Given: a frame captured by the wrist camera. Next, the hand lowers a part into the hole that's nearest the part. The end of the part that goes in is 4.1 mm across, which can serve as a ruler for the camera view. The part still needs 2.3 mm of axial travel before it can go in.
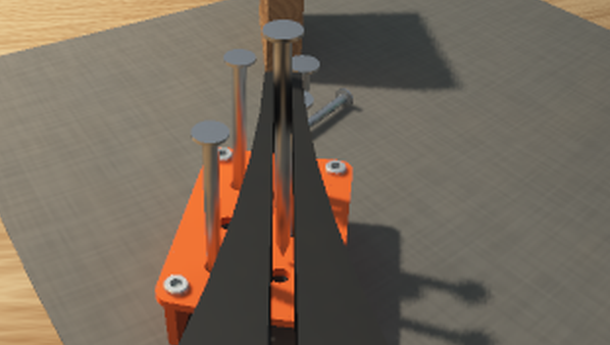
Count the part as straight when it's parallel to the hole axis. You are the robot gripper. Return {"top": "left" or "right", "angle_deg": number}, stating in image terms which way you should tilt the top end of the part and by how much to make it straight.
{"top": "right", "angle_deg": 2}
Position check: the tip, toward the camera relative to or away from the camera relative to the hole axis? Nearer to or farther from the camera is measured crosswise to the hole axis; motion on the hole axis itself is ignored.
Away
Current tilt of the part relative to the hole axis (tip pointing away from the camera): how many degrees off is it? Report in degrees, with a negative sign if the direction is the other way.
1
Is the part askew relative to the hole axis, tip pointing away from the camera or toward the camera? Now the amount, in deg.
Away, 1 degree
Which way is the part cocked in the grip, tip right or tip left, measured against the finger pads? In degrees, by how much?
0 degrees
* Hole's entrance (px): [279, 275]
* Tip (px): [283, 255]
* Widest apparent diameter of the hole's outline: 21 px
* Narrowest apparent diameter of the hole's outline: 15 px
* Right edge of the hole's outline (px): [290, 275]
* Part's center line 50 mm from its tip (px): [283, 112]
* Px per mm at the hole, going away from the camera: 2.6
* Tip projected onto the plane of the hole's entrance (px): [282, 261]
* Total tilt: 2 degrees
